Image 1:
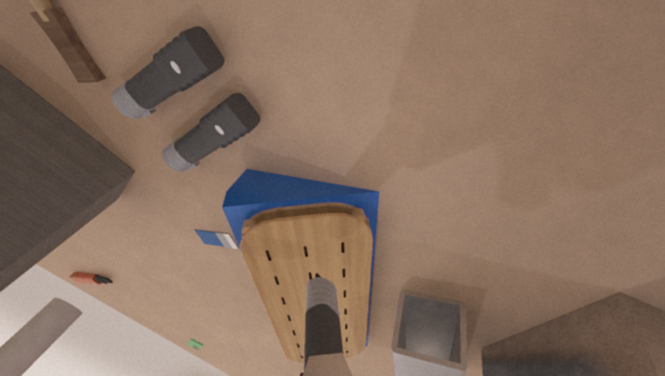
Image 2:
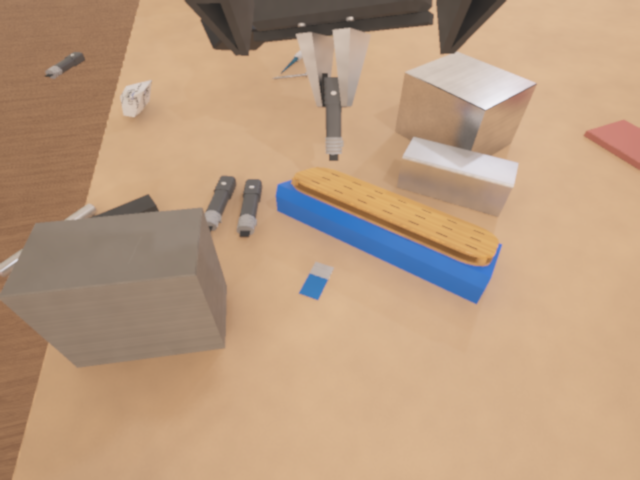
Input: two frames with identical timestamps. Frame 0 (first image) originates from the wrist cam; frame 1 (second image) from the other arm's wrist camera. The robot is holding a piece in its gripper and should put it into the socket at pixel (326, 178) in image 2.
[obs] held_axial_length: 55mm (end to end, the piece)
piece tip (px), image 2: (333,160)
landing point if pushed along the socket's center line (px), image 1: (319,250)
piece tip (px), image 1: (321,278)

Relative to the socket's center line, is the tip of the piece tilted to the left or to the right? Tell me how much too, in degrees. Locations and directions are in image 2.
14° right

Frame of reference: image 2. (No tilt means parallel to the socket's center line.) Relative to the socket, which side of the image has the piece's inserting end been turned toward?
Right
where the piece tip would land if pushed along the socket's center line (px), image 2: (329,177)
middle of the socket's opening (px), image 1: (305,251)

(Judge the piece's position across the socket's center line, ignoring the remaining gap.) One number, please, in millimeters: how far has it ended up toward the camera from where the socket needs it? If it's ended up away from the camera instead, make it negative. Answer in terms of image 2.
-4.7 mm

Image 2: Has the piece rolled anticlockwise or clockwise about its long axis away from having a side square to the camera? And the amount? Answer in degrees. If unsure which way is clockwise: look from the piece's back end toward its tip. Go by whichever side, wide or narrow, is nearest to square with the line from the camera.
Unclear from this view: probably between 36° clockwise and 13° anticlockwise. A closer look or another angle would help.
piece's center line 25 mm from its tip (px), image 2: (333,124)

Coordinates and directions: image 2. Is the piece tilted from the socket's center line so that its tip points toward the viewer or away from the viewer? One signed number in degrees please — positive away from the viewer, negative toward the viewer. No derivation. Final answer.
-6

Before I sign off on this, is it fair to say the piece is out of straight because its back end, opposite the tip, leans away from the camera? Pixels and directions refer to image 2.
Yes
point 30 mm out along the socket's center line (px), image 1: (307,328)
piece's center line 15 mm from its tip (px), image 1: (322,312)

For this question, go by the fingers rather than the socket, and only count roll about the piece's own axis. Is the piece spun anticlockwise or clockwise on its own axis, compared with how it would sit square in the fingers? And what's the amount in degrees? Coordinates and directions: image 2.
29° anticlockwise
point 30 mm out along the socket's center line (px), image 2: (335,137)

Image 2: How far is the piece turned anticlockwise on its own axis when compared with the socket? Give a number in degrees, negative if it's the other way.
+29

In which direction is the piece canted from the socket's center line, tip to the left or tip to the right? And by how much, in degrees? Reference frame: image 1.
2° right

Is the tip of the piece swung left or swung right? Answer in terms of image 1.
It's swung right.
